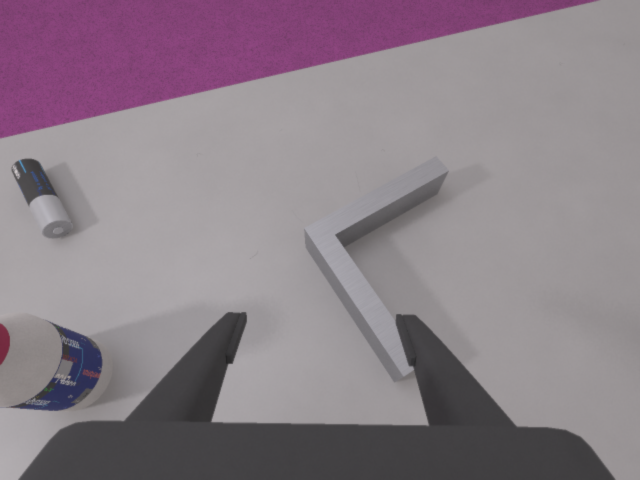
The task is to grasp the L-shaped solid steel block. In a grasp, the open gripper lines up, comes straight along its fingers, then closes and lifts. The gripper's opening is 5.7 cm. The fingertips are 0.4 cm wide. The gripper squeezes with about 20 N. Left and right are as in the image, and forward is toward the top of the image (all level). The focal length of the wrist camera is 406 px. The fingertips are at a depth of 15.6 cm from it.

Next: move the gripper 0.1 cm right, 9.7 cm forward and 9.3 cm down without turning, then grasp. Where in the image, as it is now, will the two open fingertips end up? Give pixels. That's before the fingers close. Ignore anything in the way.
(280, 212) and (362, 213)

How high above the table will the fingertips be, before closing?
4.0 cm

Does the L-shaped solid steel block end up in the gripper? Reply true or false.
false

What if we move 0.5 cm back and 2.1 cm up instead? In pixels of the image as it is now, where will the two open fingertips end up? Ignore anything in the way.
(235, 314) and (407, 316)

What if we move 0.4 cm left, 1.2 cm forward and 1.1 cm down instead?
(244, 295) and (380, 296)
